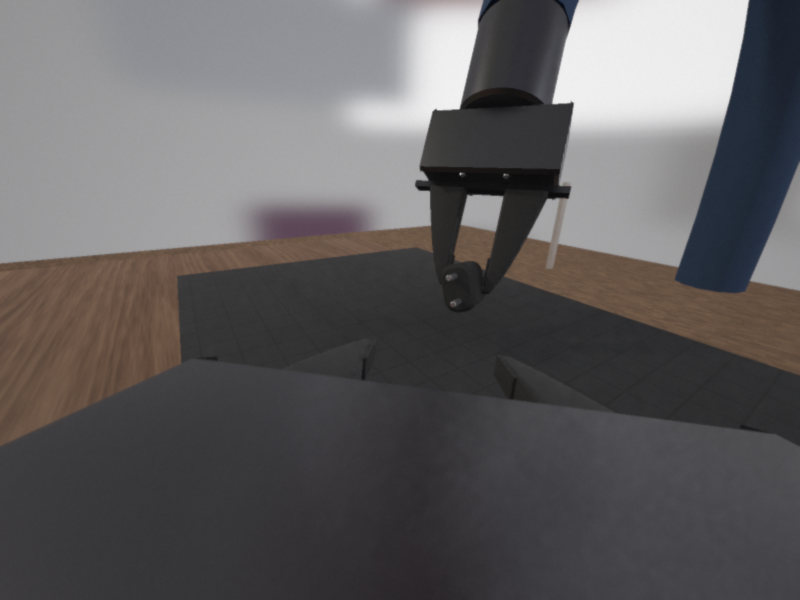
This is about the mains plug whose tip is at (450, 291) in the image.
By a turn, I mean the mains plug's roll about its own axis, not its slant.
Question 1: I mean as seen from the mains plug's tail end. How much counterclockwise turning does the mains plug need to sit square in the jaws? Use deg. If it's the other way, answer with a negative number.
18
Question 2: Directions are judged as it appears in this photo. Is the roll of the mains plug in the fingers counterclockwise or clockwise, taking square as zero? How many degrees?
Counterclockwise, 18°
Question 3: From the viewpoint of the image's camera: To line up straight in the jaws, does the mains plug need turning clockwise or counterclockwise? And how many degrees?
Clockwise, 18°
